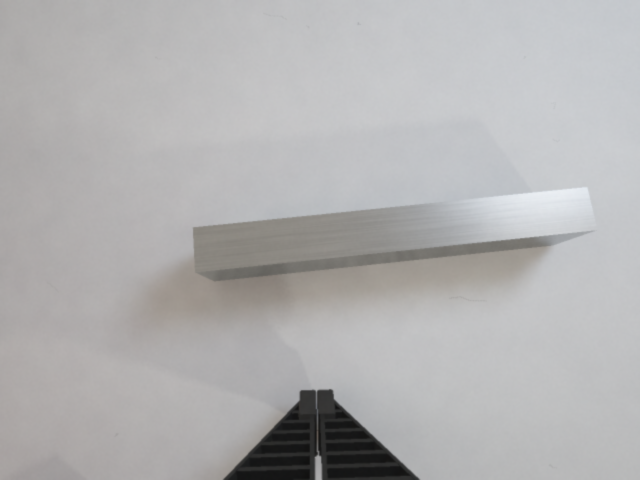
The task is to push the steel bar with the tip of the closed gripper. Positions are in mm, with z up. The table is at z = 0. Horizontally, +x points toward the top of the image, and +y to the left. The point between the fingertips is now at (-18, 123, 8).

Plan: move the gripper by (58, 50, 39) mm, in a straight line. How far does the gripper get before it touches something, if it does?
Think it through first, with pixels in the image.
Path of the gripper's tip: (317, 410) to (172, 251)
Height above the table: 8 mm to 48 mm
Nothing is in the way.
Answer: All the way
